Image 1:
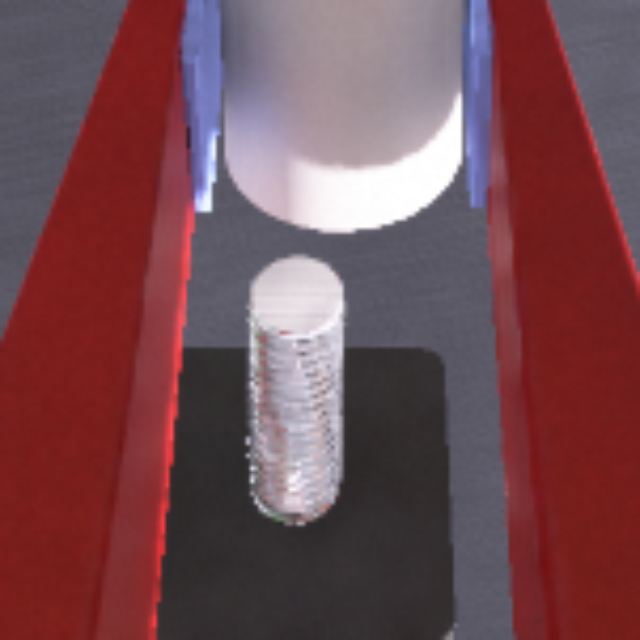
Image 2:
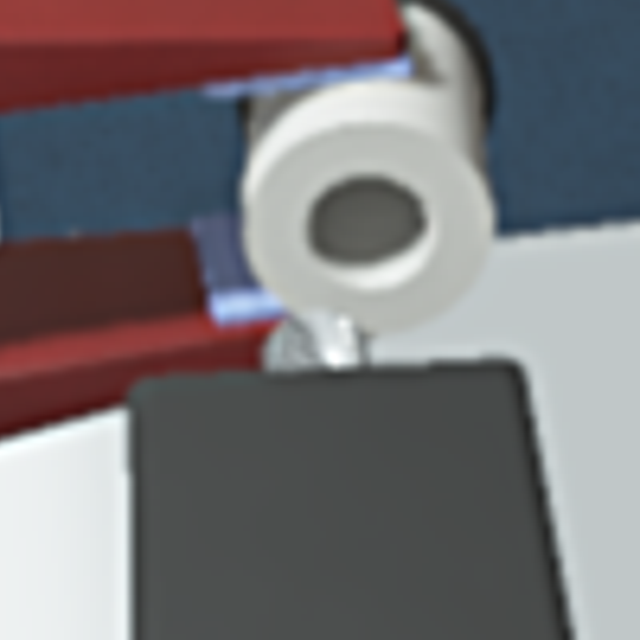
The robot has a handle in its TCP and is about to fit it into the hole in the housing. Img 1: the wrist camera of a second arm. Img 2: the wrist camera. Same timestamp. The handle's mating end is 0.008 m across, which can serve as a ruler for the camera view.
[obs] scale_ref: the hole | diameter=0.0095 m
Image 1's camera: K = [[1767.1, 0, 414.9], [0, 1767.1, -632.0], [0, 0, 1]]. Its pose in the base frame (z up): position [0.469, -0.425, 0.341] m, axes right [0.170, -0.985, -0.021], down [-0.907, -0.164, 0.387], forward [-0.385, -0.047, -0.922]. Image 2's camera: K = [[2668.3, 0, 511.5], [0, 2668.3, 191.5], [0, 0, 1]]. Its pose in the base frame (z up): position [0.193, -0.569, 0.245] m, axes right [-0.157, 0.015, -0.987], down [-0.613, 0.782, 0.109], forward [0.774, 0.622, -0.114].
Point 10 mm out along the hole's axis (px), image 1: [345, 238]
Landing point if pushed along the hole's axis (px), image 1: [293, 178]
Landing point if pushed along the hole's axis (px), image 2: [317, 275]
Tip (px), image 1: [296, 293]
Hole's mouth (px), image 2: [369, 230]

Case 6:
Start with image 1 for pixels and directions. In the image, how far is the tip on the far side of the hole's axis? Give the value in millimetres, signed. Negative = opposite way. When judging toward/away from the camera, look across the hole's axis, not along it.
-4.0
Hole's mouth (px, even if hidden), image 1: [343, 140]
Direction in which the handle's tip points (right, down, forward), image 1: [0.03, -0.94, -0.35]

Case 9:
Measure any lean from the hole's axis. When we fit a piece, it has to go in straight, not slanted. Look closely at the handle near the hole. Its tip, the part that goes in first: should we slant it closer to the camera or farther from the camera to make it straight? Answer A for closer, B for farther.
B

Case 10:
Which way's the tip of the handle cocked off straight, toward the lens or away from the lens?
Toward

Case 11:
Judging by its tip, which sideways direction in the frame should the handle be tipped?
Left

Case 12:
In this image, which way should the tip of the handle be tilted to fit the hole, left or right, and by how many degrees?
Left, 2 degrees
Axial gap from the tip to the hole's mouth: 11.5 mm
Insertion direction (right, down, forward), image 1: [0.00, -0.95, -0.30]
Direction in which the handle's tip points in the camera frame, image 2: [-0.12, -0.50, 0.86]
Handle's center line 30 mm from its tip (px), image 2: [341, 605]
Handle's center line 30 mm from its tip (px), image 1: [294, 550]
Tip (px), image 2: [316, 352]
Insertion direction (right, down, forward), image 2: [-0.06, -0.48, 0.88]
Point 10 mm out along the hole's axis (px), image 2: [370, 295]

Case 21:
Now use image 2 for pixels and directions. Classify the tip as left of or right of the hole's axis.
Left

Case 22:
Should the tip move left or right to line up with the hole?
Right
